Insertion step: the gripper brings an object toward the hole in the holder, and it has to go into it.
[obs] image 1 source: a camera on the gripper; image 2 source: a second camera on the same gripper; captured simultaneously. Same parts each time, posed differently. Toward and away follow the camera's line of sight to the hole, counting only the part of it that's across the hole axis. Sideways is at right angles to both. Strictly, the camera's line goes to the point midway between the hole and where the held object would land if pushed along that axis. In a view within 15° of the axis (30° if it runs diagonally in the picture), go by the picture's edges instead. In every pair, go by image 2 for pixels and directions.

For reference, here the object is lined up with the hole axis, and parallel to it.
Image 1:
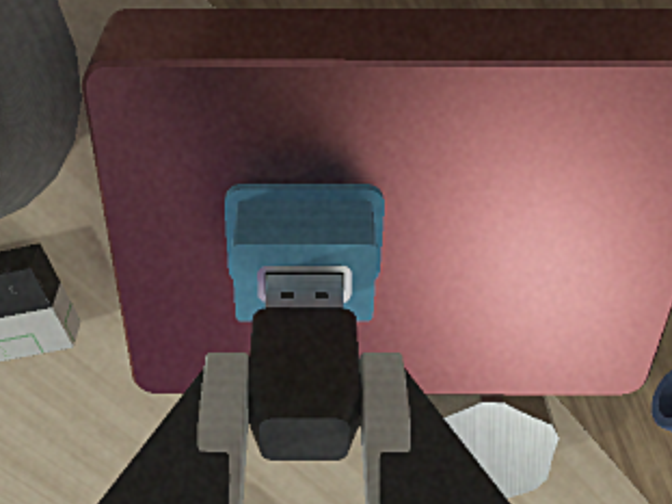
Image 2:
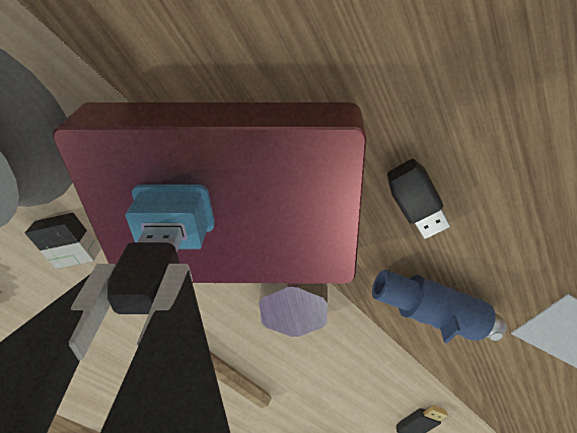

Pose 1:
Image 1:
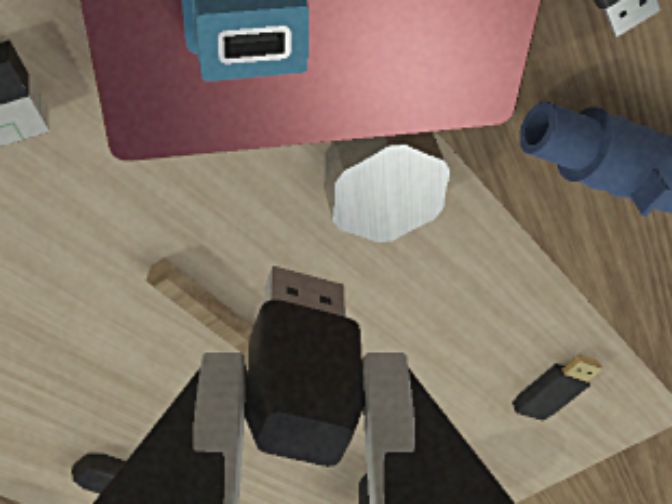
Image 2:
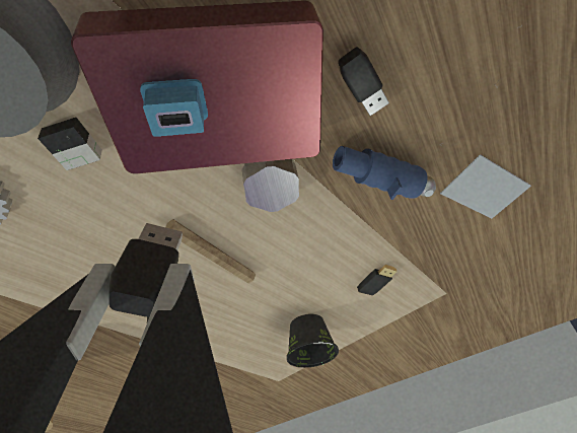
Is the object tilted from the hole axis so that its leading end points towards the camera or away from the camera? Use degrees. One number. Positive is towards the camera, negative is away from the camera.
-7

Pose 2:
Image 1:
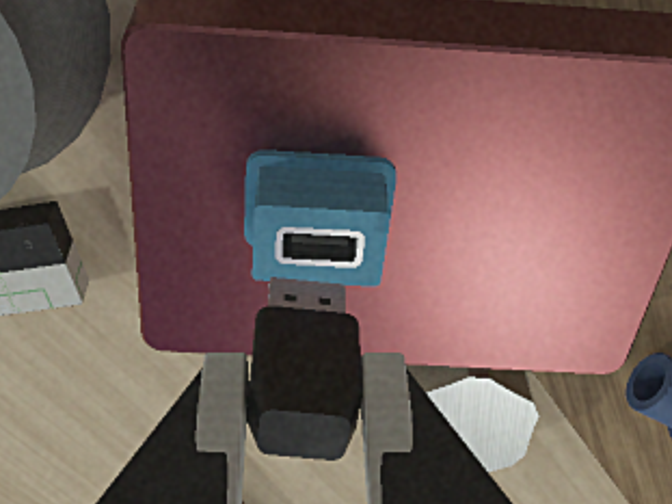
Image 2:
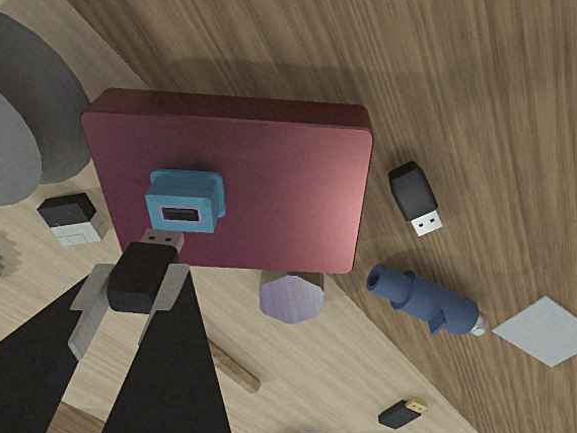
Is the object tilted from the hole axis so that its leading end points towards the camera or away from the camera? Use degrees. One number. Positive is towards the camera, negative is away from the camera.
-3
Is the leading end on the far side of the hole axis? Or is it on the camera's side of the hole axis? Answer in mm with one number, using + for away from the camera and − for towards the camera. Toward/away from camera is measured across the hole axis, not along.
1.6

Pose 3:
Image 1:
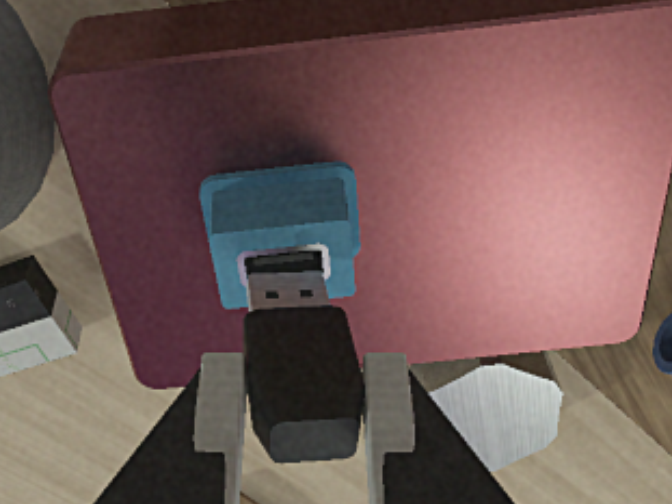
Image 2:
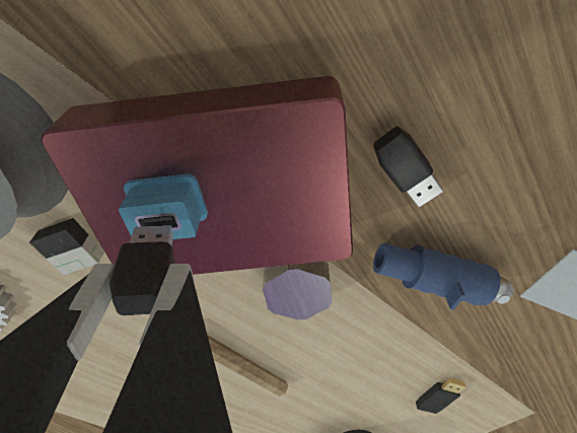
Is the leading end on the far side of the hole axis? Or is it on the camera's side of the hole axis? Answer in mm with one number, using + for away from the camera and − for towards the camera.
-0.1

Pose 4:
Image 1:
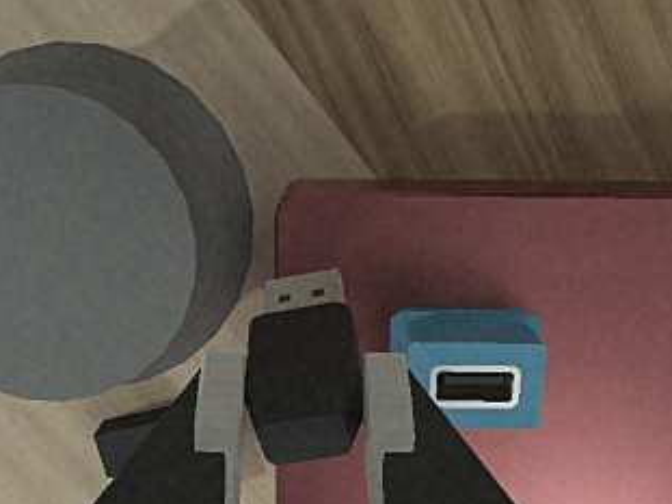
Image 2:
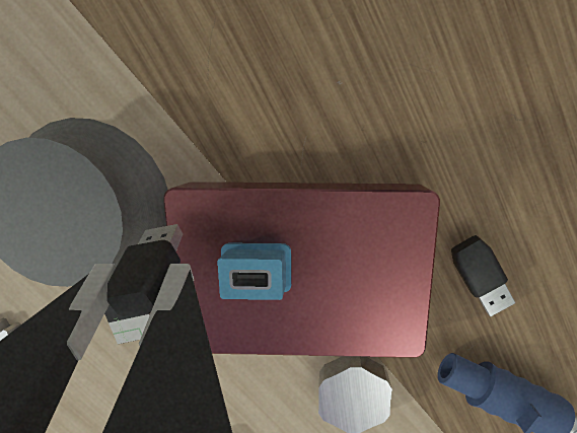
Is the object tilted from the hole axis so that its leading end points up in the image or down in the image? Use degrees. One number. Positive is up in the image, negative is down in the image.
24
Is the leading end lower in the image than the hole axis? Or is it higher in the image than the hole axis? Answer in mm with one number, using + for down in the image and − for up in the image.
-17.3

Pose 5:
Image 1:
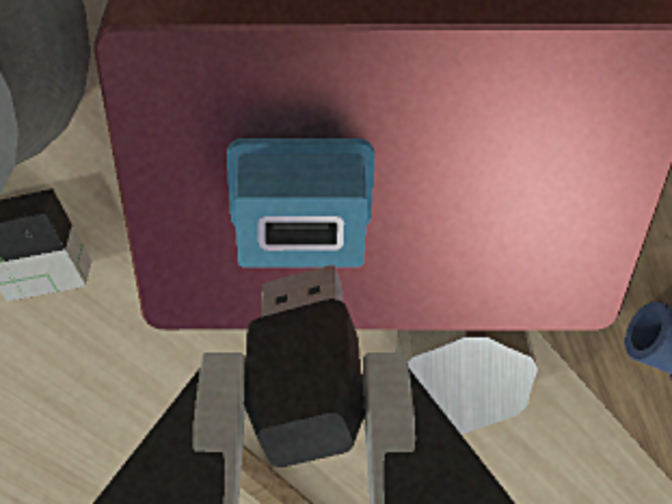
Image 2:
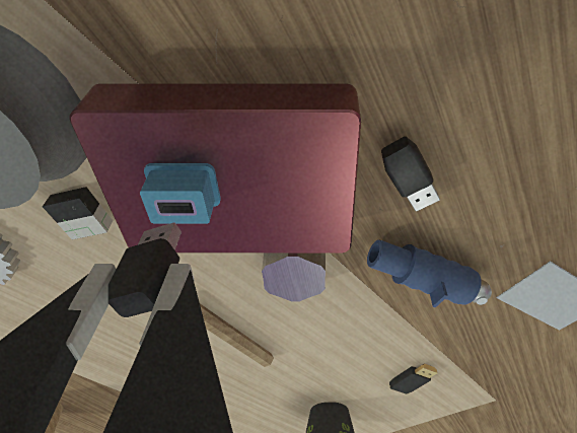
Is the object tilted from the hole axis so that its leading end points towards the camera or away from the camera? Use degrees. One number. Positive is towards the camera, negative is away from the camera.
-4
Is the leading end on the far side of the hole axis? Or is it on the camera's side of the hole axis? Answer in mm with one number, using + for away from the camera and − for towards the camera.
-2.6
